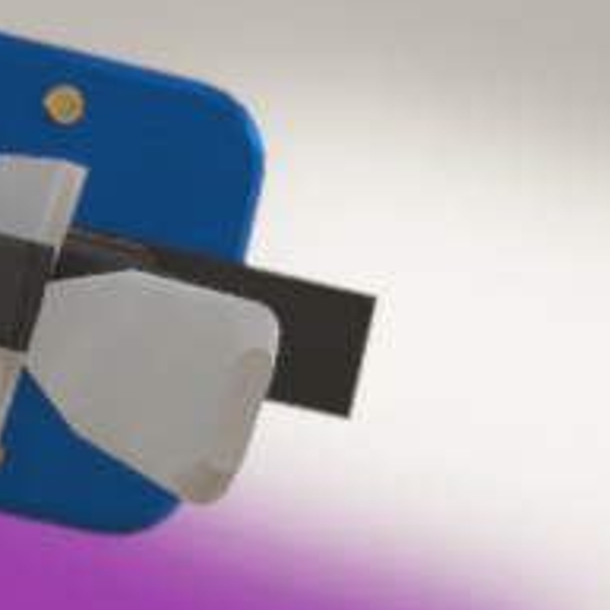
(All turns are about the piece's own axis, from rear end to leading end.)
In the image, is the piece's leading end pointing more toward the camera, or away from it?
Toward

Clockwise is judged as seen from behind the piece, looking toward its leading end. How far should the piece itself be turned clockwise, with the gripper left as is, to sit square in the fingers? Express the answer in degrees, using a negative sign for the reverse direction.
5.3

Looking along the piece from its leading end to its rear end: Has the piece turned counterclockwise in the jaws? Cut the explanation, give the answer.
No
